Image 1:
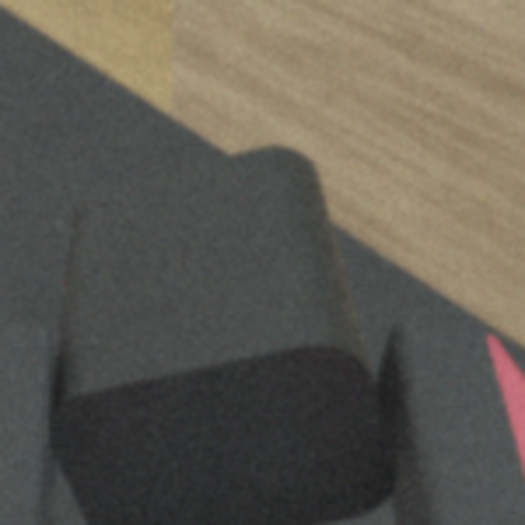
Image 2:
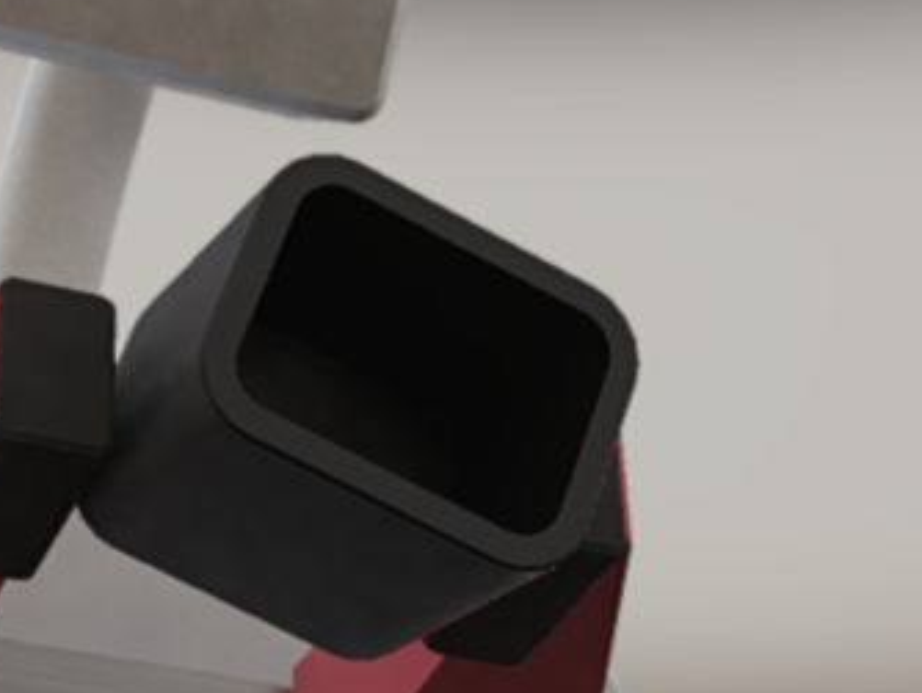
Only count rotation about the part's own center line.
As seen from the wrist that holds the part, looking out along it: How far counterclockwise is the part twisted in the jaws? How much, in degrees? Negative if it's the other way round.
16.0
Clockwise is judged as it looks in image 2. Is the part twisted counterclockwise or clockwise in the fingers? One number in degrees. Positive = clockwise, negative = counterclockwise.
16.0
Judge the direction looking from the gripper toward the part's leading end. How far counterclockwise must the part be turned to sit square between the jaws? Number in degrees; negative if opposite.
-16.0
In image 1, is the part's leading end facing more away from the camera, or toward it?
away
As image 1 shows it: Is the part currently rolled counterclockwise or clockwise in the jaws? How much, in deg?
16.0° counterclockwise
